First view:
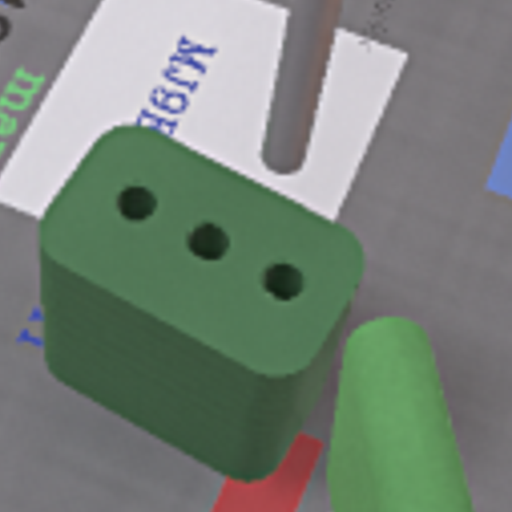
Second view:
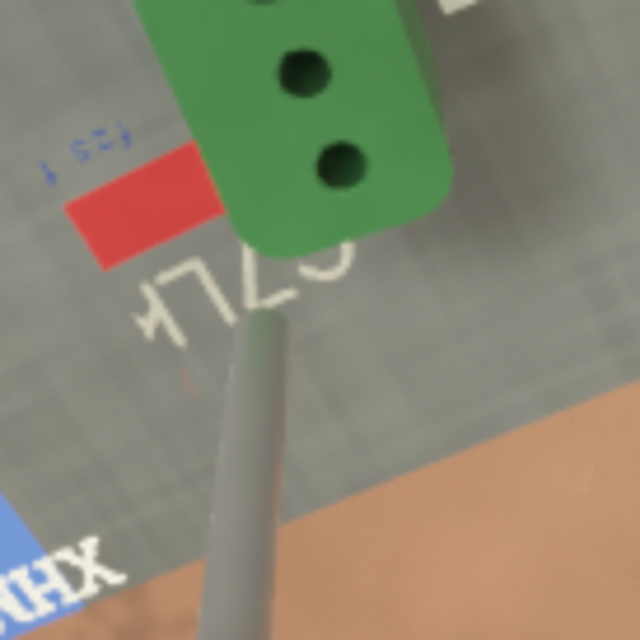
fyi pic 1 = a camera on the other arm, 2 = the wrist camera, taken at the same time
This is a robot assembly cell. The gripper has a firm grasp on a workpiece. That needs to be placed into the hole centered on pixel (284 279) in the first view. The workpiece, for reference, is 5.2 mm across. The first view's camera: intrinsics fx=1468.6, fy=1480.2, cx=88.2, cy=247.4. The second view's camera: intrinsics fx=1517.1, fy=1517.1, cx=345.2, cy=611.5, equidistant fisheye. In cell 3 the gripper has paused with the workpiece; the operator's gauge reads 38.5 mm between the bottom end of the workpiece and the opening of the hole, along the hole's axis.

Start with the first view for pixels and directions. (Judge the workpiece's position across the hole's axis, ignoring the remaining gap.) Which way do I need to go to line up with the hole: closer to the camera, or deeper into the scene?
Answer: Deeper into the scene.
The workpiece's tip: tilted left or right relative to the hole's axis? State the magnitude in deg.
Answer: 0°
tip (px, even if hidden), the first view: (282, 159)
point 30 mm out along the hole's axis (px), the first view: (314, 163)
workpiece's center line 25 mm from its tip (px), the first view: (312, 24)
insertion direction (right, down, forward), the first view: [-0.01, 0.49, 0.87]
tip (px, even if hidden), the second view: (263, 328)
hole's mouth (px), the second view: (341, 168)
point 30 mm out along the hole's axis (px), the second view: (340, 282)
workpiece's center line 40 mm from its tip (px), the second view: (238, 592)
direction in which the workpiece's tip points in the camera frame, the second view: [0.00, -0.63, 0.78]
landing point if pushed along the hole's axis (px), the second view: (279, 173)
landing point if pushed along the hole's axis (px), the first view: (249, 311)
